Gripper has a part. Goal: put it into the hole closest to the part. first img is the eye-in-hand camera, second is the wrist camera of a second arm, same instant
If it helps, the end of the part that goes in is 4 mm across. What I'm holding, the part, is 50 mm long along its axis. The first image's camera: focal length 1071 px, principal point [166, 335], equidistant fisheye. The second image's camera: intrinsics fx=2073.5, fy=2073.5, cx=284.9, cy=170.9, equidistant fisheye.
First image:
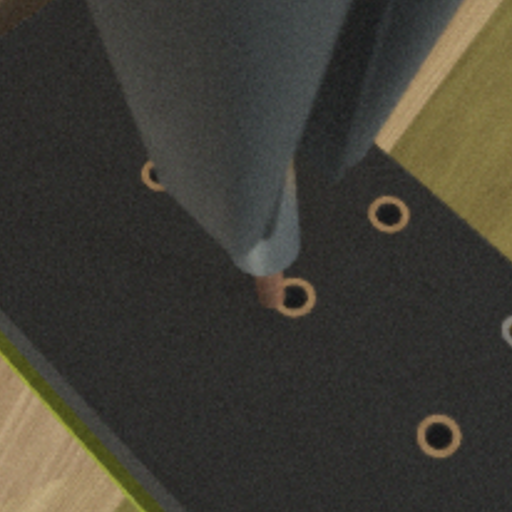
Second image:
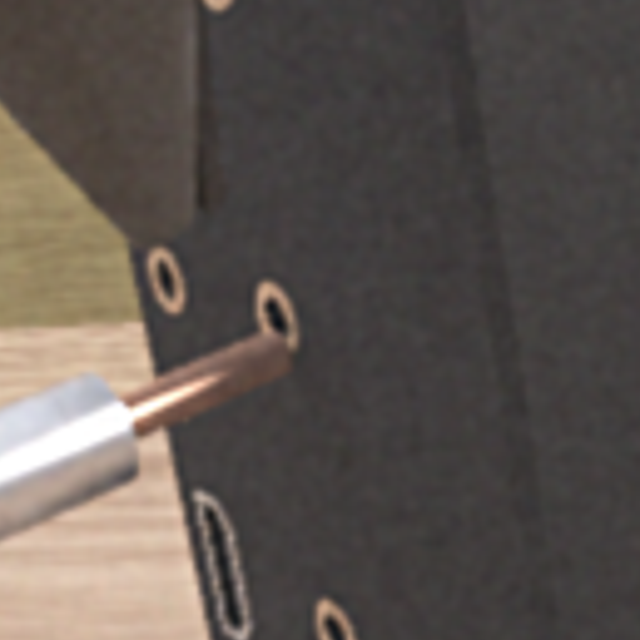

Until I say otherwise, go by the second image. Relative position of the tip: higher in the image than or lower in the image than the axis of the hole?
lower
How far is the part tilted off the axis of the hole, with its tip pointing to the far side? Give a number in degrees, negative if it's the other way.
2
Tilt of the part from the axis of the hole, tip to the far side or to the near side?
far side
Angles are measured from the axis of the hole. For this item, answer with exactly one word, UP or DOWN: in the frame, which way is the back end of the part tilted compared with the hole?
DOWN
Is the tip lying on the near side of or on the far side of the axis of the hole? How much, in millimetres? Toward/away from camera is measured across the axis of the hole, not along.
near side, 2.5 mm
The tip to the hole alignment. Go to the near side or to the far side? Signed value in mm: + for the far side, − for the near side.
2.5
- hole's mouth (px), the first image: [293, 297]
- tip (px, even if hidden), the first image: [271, 298]
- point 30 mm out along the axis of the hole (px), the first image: [302, 199]
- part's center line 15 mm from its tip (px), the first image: [265, 253]
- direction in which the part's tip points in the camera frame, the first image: [0.15, 0.39, 0.91]
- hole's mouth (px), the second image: [277, 319]
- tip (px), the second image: [282, 349]
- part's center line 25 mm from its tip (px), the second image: [33, 459]
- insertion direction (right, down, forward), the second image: [0.85, -0.26, 0.46]
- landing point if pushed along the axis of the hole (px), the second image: [298, 343]
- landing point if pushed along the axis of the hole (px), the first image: [271, 302]
